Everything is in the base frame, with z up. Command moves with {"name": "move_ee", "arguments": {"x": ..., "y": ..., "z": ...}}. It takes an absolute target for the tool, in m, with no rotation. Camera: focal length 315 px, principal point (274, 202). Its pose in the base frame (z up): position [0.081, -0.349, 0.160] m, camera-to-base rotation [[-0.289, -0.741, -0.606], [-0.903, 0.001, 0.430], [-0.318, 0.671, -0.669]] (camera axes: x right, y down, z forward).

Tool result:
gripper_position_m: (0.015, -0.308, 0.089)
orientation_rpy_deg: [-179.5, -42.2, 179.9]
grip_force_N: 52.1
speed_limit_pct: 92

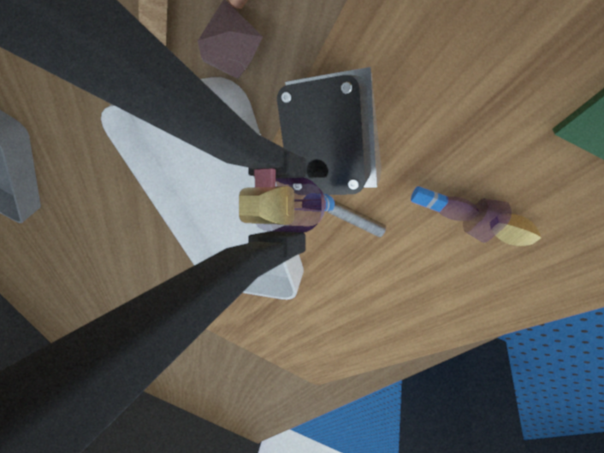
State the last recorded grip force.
52.1 N
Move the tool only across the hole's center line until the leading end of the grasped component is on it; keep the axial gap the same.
{"name": "move_ee", "arguments": {"x": 0.026, "y": -0.301, "z": 0.084}}
